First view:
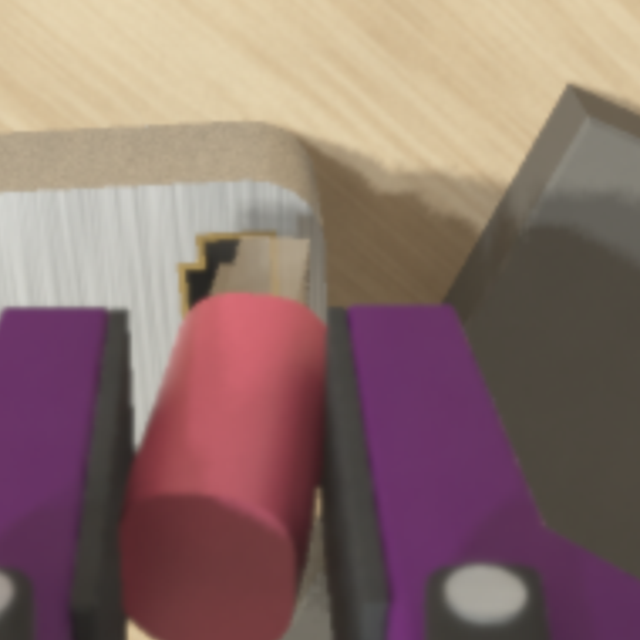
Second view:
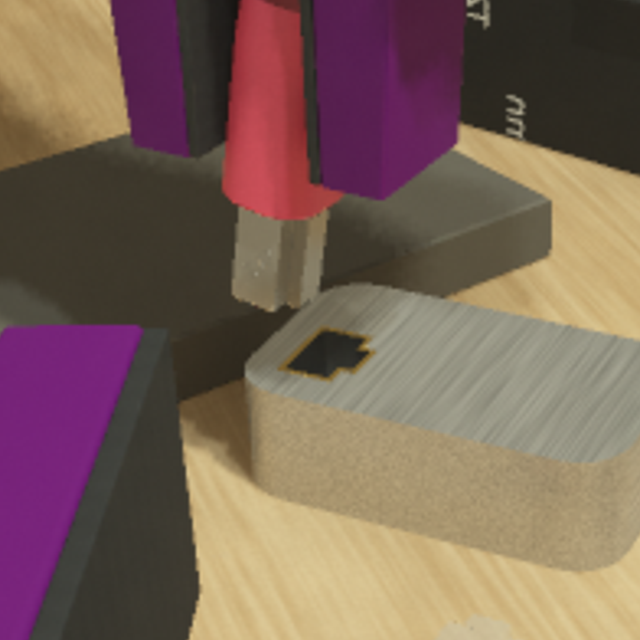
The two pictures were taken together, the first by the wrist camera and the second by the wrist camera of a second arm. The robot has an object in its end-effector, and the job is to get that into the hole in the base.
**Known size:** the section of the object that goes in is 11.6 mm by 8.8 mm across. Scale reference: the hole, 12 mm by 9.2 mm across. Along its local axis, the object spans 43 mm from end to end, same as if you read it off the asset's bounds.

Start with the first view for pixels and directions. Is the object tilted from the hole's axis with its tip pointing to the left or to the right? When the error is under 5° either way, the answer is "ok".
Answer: Right
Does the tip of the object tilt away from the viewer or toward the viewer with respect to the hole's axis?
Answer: Toward
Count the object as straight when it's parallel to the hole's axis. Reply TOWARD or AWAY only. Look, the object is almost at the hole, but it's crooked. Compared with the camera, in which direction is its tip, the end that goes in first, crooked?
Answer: TOWARD
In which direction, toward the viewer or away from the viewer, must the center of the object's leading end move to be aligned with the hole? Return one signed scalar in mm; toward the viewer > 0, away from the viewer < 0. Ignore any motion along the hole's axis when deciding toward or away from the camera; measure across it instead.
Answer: -6.4
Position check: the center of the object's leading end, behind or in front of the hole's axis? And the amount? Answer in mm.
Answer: 6.4 mm in front
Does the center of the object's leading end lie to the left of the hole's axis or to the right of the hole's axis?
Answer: Right
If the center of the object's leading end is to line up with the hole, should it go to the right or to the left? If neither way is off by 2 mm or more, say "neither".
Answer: Left
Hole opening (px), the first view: (239, 289)
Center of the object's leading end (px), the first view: (275, 287)
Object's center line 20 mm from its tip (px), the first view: (248, 401)
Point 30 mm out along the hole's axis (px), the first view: (241, 438)
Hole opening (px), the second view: (325, 353)
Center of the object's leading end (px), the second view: (274, 289)
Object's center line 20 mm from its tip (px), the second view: (288, 158)
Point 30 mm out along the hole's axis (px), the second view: (314, 160)
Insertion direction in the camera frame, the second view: [-0.02, 0.84, 0.54]
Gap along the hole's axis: 12.8 mm
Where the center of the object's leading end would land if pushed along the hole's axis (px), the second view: (280, 369)
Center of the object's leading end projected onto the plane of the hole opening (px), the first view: (272, 233)
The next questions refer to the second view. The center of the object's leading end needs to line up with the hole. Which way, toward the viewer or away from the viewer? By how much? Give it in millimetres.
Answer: 3.6 mm away
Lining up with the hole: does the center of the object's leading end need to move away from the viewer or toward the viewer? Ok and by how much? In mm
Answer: 3.6 mm away
